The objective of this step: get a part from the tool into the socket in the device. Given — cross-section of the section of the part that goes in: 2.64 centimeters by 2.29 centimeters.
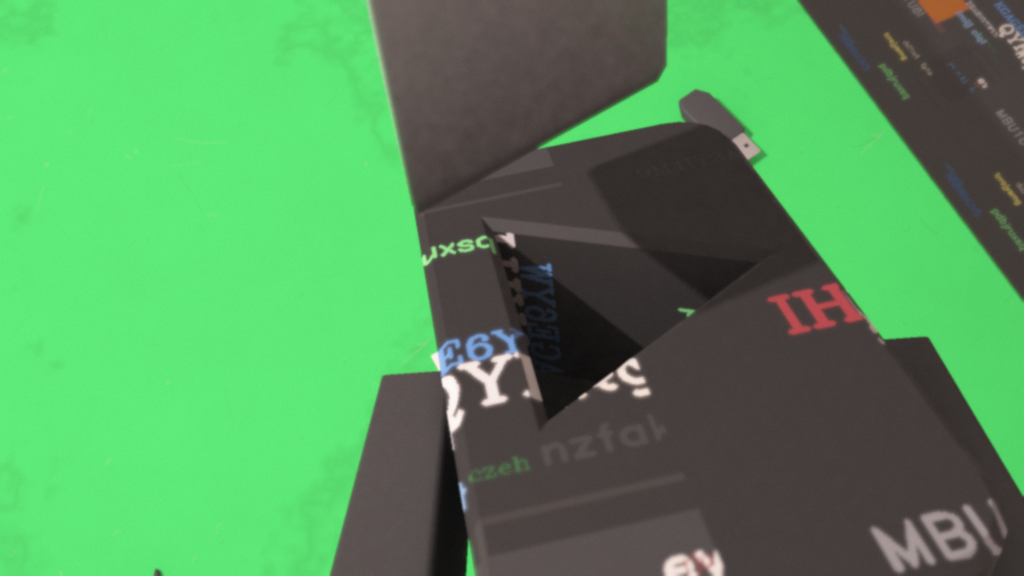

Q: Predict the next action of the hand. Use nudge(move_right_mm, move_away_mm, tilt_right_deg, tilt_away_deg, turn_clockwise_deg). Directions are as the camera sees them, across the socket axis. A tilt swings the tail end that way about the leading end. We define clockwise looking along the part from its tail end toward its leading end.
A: nudge(7.8, -0.8, -1, -1, 2)
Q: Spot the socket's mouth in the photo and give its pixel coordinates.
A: [598, 288]
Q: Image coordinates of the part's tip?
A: [487, 114]
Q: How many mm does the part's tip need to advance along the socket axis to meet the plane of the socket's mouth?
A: 19.2 mm
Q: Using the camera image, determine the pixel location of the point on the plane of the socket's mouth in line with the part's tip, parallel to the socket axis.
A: [515, 292]
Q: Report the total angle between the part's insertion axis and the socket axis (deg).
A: 2°
